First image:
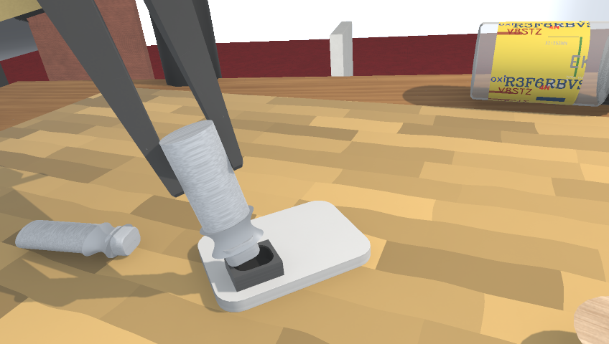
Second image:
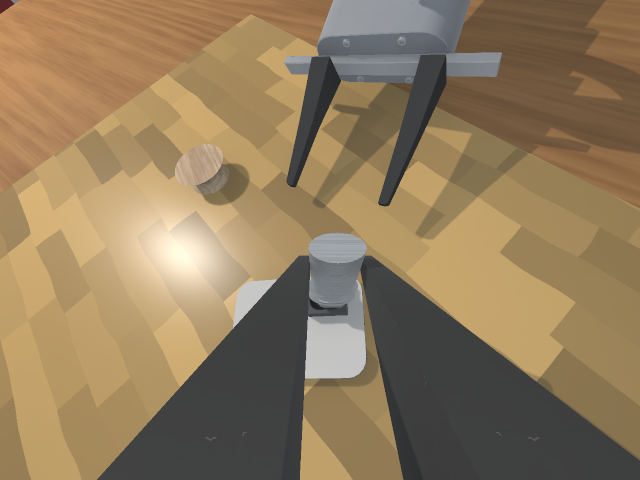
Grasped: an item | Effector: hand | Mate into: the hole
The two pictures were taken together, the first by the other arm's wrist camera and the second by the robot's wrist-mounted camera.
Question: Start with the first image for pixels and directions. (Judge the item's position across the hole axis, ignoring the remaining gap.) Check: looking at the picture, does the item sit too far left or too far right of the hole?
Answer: Too far left

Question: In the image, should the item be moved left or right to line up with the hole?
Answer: Right

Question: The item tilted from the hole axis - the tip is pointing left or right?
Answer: right

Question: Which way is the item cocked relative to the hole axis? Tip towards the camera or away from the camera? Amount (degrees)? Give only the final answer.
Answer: 3° away

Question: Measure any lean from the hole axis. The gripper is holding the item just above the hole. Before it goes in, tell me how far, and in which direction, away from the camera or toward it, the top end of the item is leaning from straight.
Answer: 3 degrees, toward the camera
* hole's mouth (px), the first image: [252, 257]
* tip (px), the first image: [243, 254]
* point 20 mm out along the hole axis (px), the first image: [245, 218]
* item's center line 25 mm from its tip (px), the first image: [222, 209]
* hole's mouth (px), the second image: [325, 296]
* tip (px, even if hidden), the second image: [331, 297]
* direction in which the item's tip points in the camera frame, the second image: [0.00, 0.45, 0.89]
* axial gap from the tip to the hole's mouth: 2.1 mm
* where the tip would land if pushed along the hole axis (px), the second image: [332, 298]
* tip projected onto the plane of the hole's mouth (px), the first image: [243, 258]

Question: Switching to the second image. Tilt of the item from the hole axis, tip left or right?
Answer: left

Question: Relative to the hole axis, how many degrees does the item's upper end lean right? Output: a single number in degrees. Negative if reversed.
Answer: 11

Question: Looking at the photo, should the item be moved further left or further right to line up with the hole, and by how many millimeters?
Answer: Further left, 3.4 mm

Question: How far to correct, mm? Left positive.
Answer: 3.4 mm
